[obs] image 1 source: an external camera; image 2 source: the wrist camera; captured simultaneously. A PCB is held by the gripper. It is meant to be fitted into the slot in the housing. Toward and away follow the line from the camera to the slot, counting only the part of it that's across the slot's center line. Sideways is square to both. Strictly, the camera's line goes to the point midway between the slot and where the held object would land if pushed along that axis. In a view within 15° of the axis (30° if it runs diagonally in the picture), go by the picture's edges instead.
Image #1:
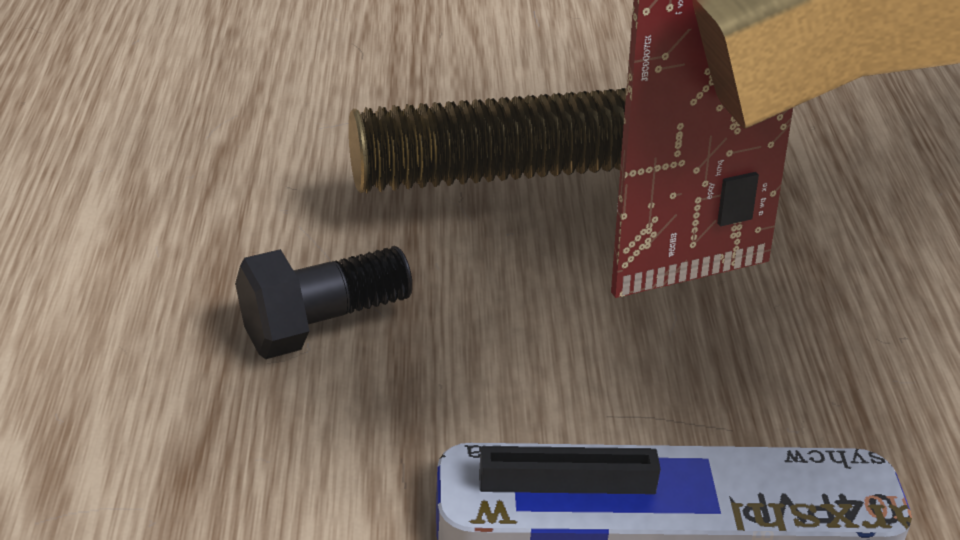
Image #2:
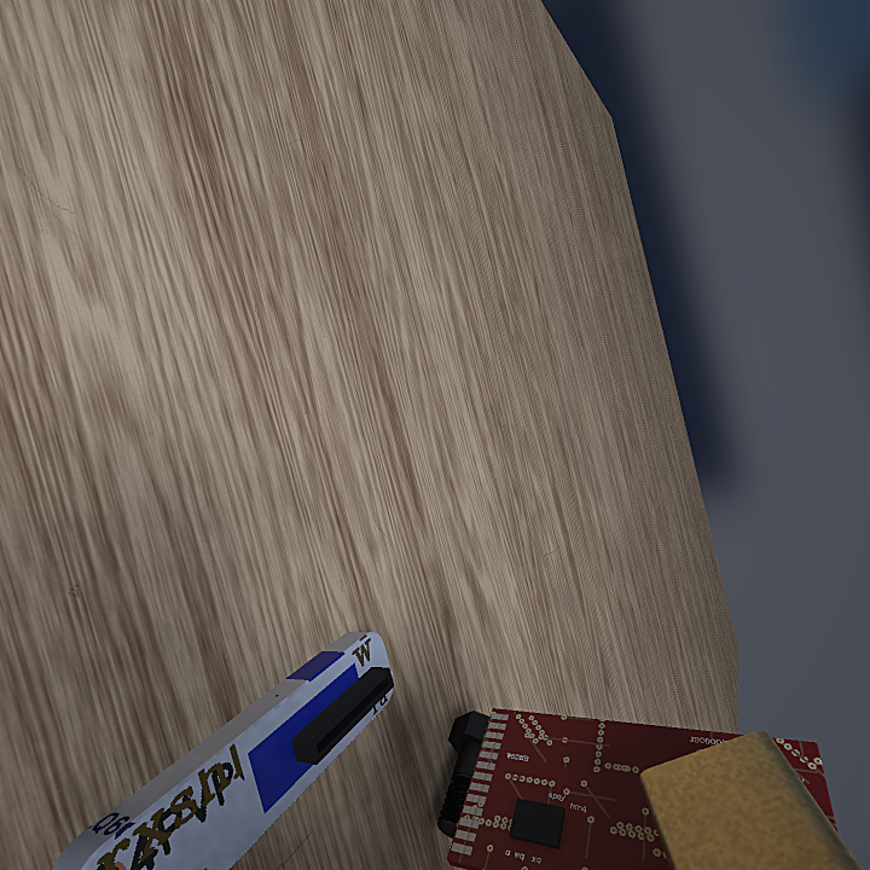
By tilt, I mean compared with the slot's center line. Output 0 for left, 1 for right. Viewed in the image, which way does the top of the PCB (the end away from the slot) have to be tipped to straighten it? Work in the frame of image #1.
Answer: 1
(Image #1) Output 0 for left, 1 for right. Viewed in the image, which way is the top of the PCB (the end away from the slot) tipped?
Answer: 0
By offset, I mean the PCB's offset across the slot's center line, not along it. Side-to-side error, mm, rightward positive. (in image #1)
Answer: 15.0 mm
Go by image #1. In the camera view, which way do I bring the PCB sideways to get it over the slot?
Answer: To the left
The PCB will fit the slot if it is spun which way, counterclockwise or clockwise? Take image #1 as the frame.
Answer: clockwise
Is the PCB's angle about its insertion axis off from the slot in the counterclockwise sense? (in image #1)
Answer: Yes.
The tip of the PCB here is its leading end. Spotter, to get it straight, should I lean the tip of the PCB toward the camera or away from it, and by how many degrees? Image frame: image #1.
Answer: Away from the camera, 3°
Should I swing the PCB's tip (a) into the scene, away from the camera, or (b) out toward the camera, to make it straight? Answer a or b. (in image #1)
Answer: a
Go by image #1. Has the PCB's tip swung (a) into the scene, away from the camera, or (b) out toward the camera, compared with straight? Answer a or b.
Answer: b
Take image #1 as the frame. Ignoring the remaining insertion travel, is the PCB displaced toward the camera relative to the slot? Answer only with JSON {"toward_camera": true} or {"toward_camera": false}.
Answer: {"toward_camera": false}
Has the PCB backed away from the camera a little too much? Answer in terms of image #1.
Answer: Yes
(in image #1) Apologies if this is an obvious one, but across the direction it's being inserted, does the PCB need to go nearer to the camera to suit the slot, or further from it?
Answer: nearer
